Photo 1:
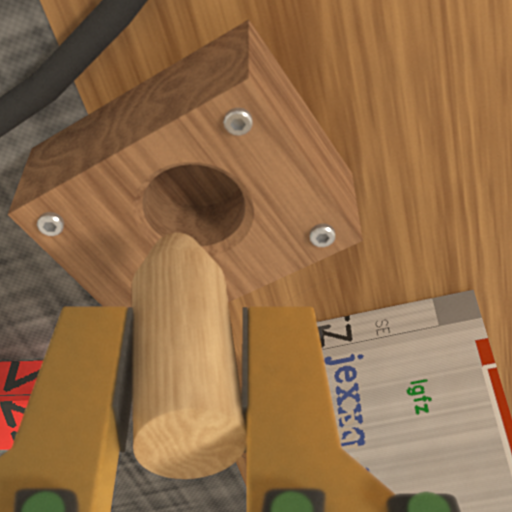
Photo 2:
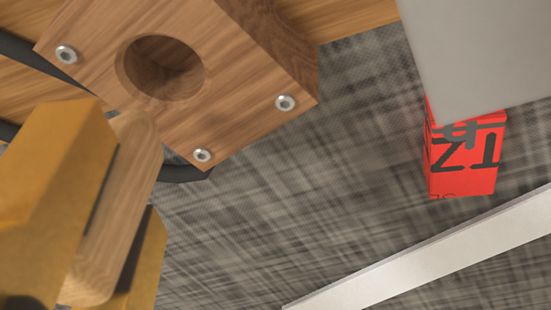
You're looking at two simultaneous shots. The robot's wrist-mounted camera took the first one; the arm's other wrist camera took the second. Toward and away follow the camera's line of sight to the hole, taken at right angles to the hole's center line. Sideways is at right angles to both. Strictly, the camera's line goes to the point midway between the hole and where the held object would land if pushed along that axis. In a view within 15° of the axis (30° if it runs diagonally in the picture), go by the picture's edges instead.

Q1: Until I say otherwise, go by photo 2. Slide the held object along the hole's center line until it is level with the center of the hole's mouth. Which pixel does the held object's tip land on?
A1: (154, 82)

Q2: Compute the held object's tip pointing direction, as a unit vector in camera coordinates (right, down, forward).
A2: [0.08, -0.64, 0.76]

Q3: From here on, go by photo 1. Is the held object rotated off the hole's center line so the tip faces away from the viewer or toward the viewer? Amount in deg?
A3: Away, 1°

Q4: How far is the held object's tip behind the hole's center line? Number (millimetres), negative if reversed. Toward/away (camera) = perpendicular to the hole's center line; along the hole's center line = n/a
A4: -2.5

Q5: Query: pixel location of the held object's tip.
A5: (176, 250)

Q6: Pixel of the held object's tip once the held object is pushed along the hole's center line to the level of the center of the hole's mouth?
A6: (181, 199)

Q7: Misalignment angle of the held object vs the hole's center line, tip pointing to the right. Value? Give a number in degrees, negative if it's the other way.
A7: -7

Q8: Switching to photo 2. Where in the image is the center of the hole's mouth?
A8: (163, 74)

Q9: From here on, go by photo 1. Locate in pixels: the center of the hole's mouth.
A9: (193, 212)

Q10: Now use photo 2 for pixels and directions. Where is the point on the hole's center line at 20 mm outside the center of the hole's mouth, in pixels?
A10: (142, 136)

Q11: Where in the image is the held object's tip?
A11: (139, 123)

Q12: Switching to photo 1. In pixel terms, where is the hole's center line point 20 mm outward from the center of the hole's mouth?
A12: (187, 288)

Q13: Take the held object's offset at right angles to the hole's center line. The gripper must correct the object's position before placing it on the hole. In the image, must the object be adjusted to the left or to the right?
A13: To the right

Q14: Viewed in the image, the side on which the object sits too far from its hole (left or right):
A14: Left

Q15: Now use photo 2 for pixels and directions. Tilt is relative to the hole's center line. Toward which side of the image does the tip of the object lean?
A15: Right

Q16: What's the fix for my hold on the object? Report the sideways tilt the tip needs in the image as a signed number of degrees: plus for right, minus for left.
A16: -4°
